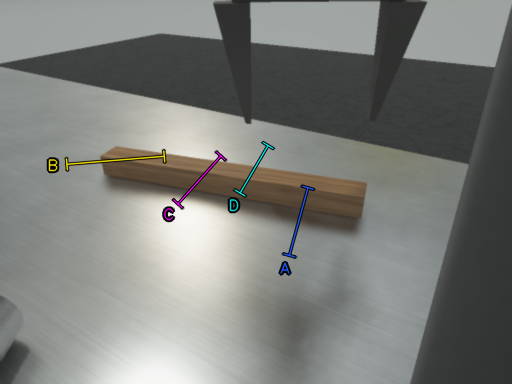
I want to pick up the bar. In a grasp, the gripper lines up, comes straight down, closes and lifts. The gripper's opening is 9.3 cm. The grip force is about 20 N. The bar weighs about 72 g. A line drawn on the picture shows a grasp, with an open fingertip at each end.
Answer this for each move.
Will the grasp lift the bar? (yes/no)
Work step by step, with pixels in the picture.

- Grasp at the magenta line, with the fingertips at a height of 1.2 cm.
Open fingertips: (177, 203) and (220, 156)
Way in: clear.
The fingers overlap it by 0.8 cm from their tips.
Width at the pads: 2.5 cm
Once gripped, the pads press on it head-on.
Weight: about 72 g
Center of mass: (225, 178), 1.9 cm horizontally from the middle of where it's gripped
The pads can hold that.
Answer: yes
